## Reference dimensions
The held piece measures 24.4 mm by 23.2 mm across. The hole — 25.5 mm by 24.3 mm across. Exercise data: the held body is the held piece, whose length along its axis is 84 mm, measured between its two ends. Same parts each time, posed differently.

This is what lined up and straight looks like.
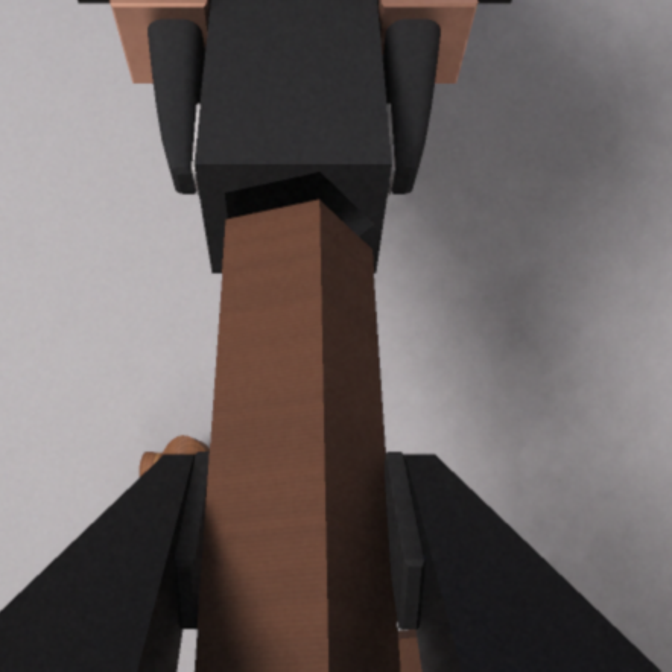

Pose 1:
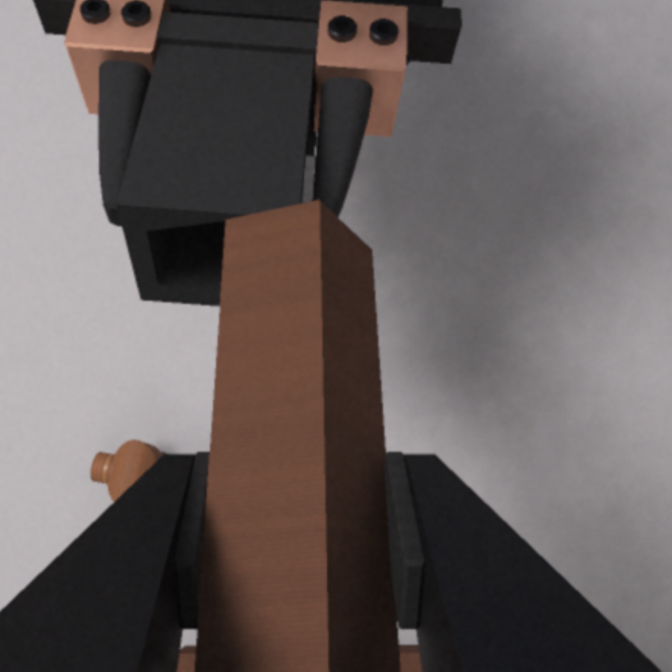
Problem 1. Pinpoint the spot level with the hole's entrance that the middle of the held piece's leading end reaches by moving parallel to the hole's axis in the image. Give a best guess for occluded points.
(295, 228)
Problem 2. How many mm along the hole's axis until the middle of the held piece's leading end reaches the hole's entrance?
3.6 mm

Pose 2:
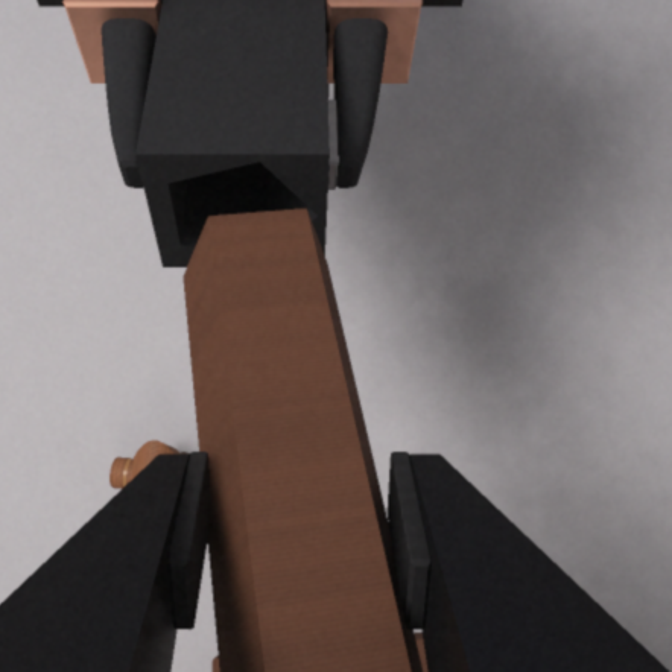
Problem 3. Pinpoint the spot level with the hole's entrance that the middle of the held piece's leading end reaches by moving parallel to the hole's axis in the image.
(257, 216)
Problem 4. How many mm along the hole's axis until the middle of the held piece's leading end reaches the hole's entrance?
7.5 mm

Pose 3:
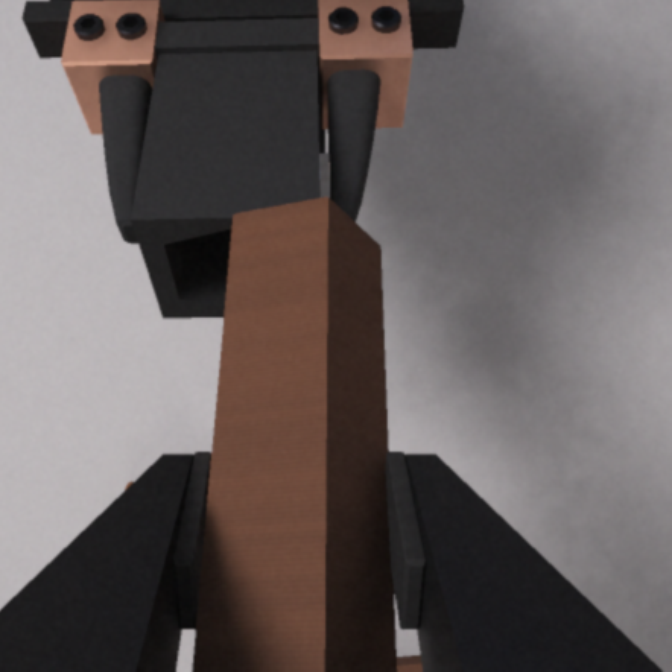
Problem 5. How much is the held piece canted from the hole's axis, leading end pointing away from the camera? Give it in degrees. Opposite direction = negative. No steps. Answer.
-3
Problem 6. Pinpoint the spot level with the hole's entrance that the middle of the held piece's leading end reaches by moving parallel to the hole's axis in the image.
(301, 235)
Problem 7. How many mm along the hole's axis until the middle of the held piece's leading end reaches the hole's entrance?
1.0 mm

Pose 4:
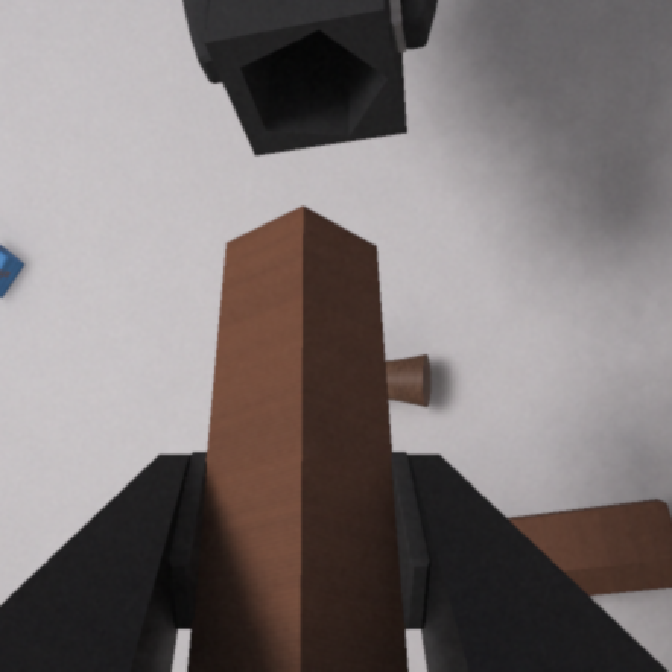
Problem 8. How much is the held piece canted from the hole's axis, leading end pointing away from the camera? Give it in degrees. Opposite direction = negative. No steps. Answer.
7
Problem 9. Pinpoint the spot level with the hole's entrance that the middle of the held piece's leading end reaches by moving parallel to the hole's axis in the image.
(305, 125)
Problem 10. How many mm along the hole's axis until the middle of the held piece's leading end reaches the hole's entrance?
29.3 mm

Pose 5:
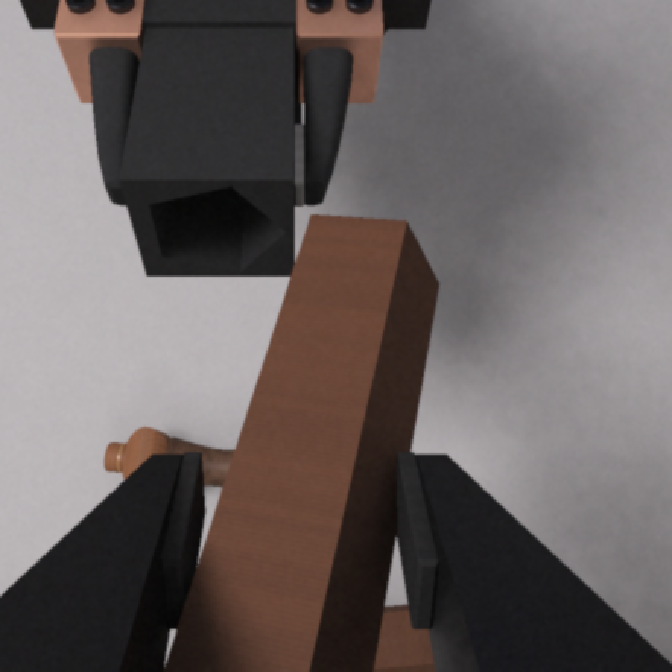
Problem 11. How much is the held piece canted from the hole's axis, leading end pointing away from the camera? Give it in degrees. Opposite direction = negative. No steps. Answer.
3
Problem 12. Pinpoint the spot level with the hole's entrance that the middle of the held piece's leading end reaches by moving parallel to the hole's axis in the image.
(361, 193)
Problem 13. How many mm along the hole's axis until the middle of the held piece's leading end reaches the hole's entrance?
14.0 mm

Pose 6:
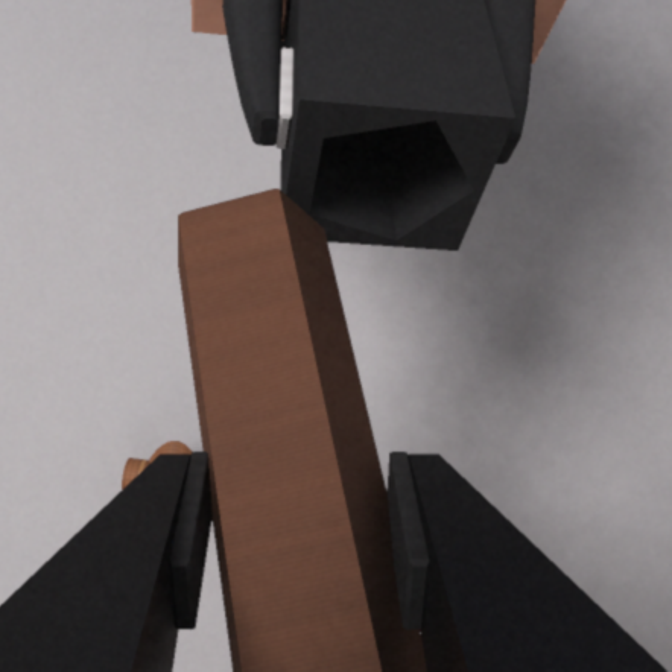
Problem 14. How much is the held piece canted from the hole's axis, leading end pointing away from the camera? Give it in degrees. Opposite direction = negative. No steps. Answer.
-11
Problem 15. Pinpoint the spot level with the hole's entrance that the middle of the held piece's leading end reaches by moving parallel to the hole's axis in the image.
(244, 219)
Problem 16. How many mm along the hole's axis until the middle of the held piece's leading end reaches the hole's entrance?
2.7 mm
